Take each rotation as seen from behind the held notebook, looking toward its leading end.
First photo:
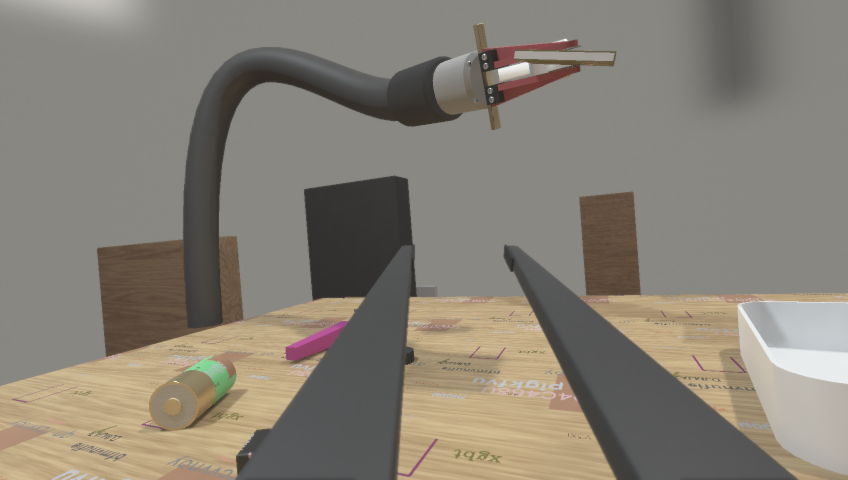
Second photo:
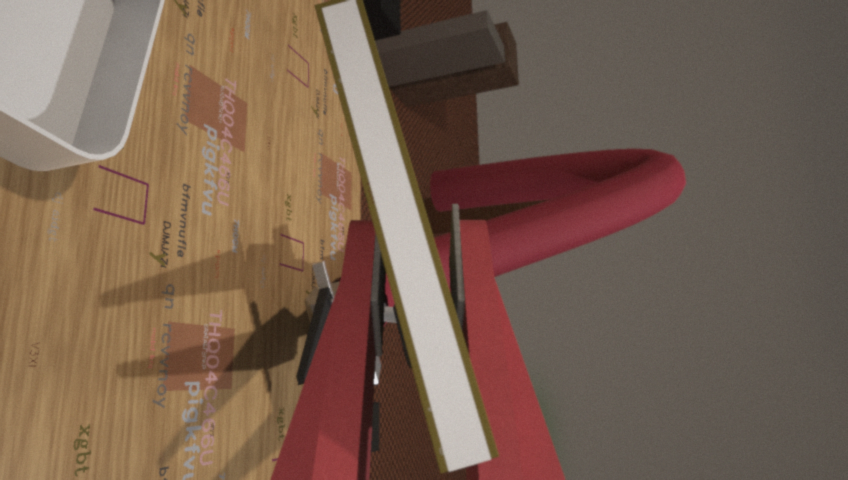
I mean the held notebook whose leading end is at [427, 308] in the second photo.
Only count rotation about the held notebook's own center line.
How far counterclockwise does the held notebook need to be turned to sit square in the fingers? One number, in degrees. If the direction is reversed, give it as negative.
-16
